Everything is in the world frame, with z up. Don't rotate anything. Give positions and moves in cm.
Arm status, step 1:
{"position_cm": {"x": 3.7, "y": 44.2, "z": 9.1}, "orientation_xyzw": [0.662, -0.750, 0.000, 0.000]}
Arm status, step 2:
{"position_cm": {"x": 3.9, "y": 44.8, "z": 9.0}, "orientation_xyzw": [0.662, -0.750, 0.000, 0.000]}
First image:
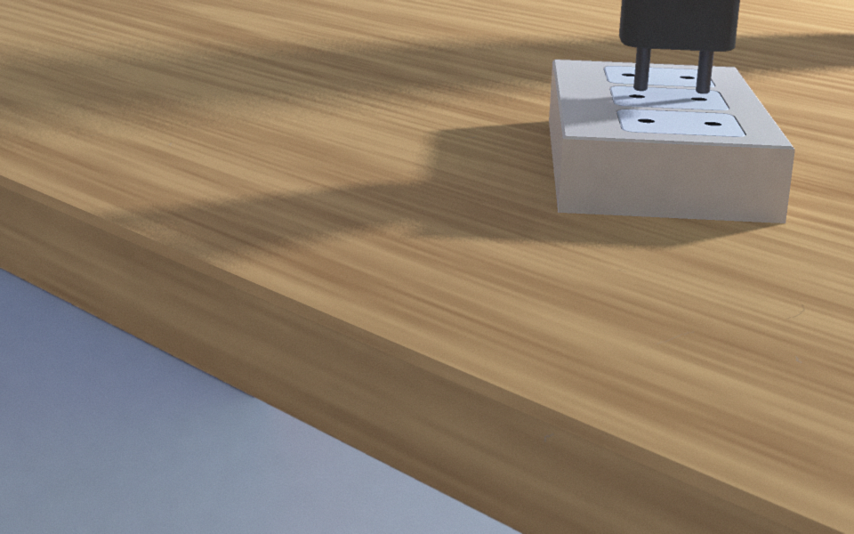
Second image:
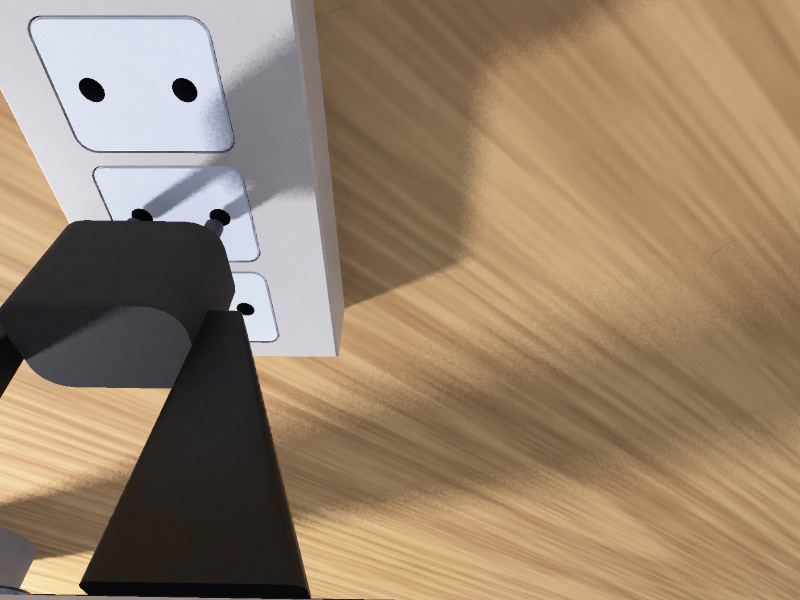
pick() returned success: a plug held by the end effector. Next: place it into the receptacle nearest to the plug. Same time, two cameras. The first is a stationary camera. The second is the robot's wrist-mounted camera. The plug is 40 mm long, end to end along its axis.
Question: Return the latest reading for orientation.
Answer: [0.662, -0.750, 0.000, 0.000]
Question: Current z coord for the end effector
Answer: 9.0 cm
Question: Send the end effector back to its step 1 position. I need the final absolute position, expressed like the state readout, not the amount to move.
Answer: {"x": 3.7, "y": 44.2, "z": 9.1}
